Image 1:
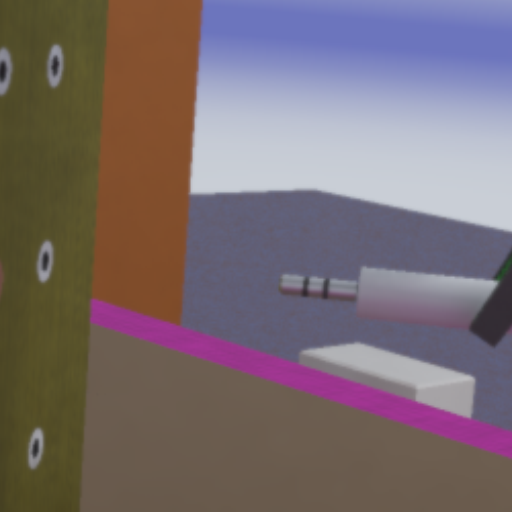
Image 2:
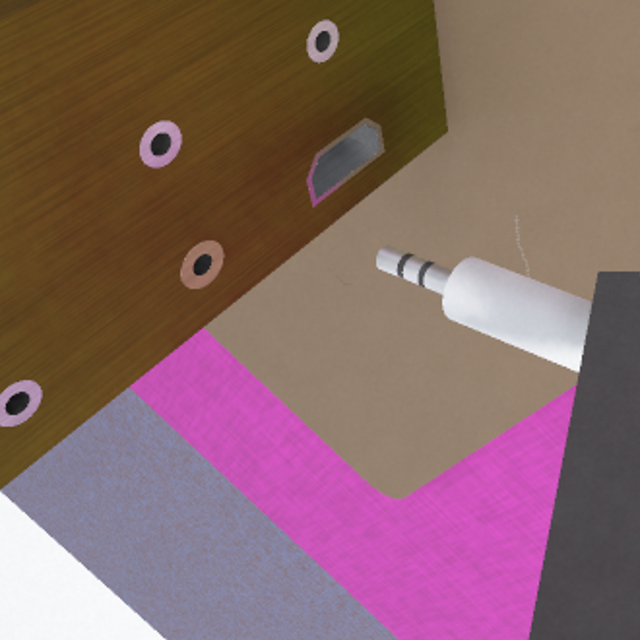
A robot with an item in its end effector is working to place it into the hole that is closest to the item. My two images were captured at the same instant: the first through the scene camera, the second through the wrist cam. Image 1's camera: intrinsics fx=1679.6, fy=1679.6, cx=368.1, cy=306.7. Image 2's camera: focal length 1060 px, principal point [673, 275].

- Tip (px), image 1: [279, 284]
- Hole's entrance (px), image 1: [45, 261]
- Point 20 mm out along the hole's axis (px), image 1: [153, 274]
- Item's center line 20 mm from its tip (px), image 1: [393, 296]
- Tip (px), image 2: [381, 256]
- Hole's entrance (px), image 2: [160, 144]
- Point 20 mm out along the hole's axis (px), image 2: [260, 191]
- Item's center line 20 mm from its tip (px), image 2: [500, 303]
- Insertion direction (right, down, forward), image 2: [-0.87, -0.38, 0.32]
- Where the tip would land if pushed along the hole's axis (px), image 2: [156, 150]
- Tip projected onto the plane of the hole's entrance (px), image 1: [44, 256]

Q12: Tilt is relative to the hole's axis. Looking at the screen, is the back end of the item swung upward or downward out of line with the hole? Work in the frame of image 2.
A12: upward

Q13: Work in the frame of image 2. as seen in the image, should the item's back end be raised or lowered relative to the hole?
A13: it should be lowered.

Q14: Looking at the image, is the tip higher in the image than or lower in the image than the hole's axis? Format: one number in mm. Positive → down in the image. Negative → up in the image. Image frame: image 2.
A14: 1

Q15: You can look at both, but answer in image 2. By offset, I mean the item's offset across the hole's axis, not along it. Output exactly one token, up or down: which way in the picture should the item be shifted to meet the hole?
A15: up

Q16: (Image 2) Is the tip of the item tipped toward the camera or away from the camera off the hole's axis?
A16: Away

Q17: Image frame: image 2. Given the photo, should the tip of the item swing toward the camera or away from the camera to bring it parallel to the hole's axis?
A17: Toward
